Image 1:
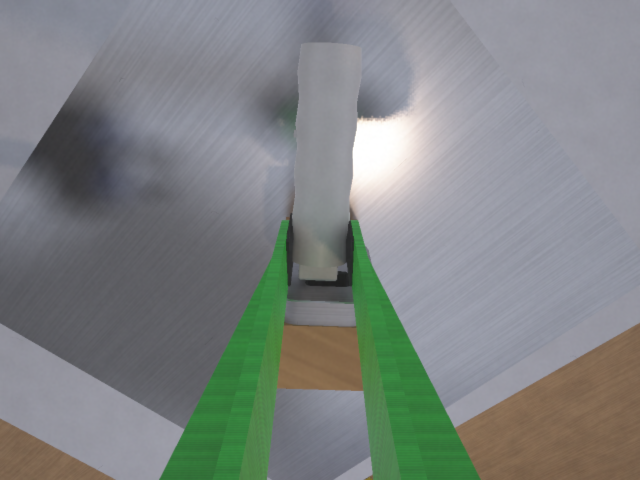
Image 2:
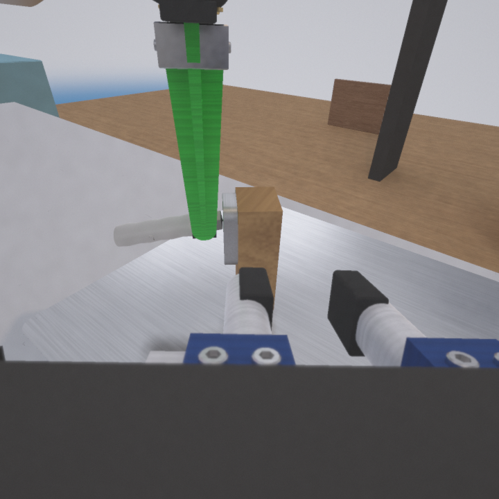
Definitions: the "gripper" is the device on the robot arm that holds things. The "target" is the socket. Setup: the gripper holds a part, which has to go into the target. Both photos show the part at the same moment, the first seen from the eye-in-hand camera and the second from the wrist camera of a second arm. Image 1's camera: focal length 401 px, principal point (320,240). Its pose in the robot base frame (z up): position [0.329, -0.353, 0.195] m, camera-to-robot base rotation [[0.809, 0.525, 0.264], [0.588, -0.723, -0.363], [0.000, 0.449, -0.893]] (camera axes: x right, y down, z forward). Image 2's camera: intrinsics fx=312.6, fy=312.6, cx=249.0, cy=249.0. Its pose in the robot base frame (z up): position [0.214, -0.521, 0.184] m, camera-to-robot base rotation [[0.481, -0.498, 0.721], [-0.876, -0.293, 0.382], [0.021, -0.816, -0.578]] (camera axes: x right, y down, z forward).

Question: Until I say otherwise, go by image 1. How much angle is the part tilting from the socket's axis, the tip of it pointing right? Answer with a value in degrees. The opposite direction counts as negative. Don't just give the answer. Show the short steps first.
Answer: Tip at (317,275)
50 mm back along its center line: (326,128)
If it were straight, that would be at (324,131)
The difference has a component of 1.6 px right
At about 3.28 px/mm, that's 1.6 / 3.28 = 0.5 mm
Its back end leans asin(0.5 / 50) = 1° that way, so its tip points left
So: -1

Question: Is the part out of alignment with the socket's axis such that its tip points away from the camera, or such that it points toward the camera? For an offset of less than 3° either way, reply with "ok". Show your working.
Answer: If it were straight, the part would be seen about 58° from end-on
It's seen about 67° from end-on
Its back end leans 67 - 58 = 9° away from the camera, so its tip points toward the camera
So: Toward

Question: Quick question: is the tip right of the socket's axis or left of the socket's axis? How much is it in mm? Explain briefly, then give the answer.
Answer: Tip at (317,275), socket at (327,278)
Gap along the axis ≈ 0.9 mm
Pushed straight in, it lands at (317,278)
Its miss has a component of 9.9 px left
Scale that way ≈ 2.84 px/mm
Offset = 9.9 / 2.84 = 3.5 mm
So: Left, 3.5 mm

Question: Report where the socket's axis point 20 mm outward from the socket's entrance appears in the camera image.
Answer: (330,226)

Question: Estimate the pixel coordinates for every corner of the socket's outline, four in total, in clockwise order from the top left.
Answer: (307,271), (346,272), (347,286), (307,284)

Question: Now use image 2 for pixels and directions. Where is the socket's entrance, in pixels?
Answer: (222,217)

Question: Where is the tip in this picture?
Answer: (221,219)

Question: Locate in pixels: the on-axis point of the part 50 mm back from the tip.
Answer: (151,230)

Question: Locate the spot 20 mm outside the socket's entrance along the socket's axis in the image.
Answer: (194,218)

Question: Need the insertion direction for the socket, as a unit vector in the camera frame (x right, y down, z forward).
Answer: [1.00, -0.03, 0.08]

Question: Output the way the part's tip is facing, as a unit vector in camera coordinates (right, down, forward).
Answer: [0.99, -0.15, -0.03]

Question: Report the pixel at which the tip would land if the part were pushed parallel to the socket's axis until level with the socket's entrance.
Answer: (222,219)

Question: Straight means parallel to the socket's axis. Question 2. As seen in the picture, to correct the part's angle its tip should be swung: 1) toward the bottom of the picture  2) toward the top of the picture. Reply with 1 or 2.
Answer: 1

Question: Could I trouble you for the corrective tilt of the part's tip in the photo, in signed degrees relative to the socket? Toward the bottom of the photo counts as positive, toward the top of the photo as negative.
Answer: +8°
